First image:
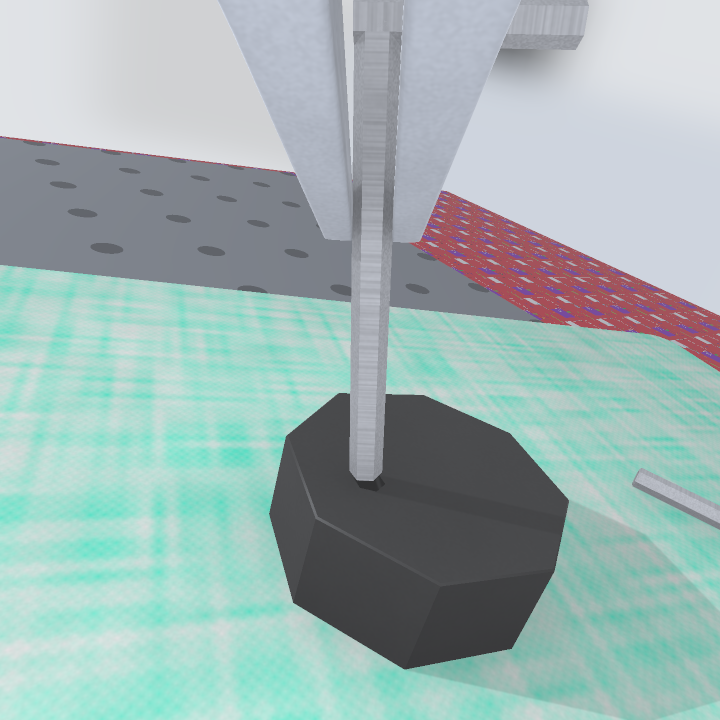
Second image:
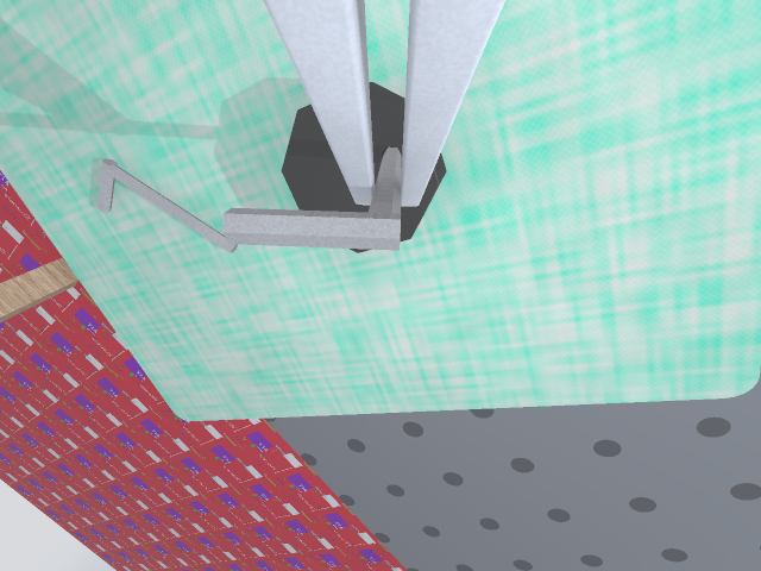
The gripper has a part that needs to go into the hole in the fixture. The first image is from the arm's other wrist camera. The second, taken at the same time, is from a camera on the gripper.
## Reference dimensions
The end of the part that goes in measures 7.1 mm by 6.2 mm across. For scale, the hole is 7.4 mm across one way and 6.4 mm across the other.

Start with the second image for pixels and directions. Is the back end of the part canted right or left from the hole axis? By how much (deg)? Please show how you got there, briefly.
Tip at (392, 155)
50 mm back along its center line: (388, 187)
If it were straight, that would be at (349, 187)
The difference has a component of 37.5 px right
At about 3.48 px/mm, that's 37.5 / 3.48 = 10.8 mm
Its back end leans asin(10.8 / 50) = 12° that way, so its tip points left
Final answer: right, 12°

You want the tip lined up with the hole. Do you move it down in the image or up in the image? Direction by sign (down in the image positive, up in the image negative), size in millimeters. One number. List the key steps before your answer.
Tip at (392, 155), hole at (390, 155)
Gap along the axis ≈ 2.1 mm
Pushed straight in, it lands at (393, 154)
Its miss has a component of 1.2 px up in the image
Scale that way ≈ 2.64 px/mm
Offset = 1.2 / 2.64 = 0.5 mm
Final answer: 0.5
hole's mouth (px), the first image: (368, 480)
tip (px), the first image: (365, 472)
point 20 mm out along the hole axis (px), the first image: (392, 404)
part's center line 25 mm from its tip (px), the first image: (368, 371)
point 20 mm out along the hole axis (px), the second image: (376, 165)
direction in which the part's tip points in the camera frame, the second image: [0.05, -0.48, 0.88]
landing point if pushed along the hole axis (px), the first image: (363, 480)
